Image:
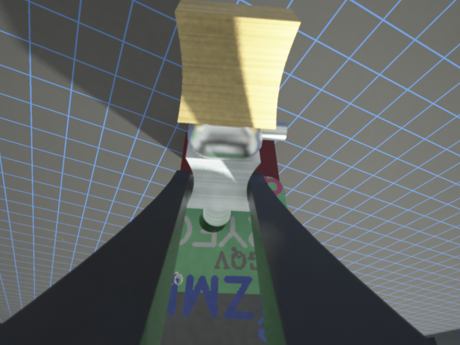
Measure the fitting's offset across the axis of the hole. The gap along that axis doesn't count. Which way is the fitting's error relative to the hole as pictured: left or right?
Right
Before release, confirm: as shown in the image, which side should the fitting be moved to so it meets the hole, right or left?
Left
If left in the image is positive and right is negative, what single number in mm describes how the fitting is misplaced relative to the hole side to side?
-1 mm
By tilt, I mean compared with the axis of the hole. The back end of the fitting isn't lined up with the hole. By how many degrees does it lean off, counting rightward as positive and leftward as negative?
+3°
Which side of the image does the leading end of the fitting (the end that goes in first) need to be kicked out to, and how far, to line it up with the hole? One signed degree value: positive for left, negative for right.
-3°
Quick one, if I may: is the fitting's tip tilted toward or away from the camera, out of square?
Toward
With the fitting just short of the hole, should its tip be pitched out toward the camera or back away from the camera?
Back away from the camera
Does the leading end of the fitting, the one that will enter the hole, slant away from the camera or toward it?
toward
